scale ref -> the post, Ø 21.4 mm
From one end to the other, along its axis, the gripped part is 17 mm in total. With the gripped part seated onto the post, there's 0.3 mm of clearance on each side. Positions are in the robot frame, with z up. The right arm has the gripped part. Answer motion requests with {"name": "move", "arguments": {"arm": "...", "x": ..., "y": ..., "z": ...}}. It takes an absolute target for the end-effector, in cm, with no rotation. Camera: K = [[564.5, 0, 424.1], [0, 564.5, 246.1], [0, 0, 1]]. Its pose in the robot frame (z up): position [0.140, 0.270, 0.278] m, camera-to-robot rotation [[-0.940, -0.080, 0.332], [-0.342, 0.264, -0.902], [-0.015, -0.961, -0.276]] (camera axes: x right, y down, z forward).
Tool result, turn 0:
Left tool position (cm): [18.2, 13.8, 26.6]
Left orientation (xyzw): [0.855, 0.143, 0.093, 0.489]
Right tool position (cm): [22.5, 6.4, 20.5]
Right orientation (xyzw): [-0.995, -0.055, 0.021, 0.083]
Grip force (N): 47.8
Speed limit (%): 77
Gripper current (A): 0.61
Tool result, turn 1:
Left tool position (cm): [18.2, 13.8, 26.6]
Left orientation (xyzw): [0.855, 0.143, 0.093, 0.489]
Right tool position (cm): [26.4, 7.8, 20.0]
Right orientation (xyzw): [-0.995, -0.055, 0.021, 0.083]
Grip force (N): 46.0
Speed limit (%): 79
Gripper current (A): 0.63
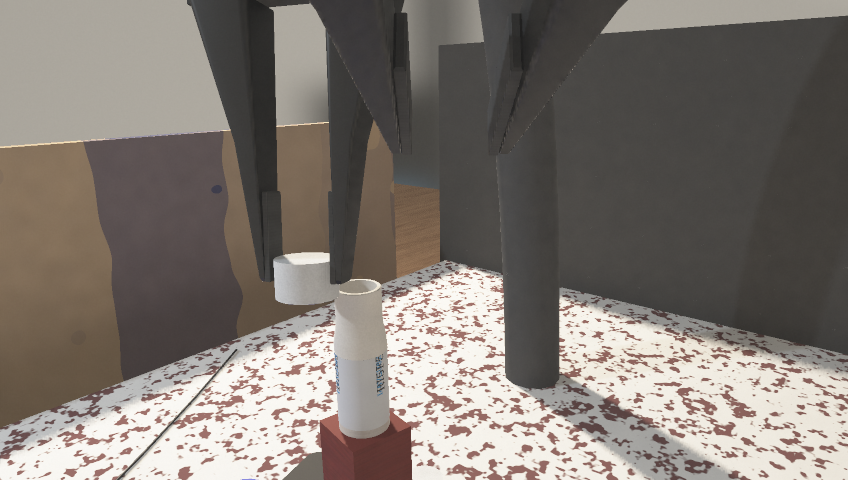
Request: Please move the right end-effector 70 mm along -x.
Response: {"name": "move", "arguments": {"arm": "right", "x": 19.4, "y": 7.8, "z": 20.0}}
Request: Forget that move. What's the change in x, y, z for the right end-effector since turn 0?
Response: [3.9, 1.4, -0.5]
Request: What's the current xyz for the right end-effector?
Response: [26.4, 7.8, 20.0]
